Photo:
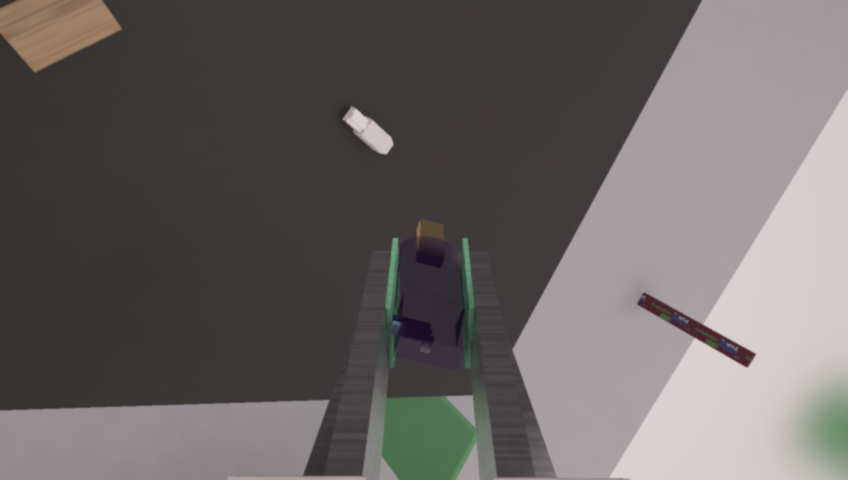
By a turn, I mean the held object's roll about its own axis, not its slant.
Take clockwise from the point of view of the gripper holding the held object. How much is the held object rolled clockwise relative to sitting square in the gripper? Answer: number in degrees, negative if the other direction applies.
+17
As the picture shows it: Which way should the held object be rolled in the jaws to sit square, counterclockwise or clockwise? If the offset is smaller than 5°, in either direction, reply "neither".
Counterclockwise
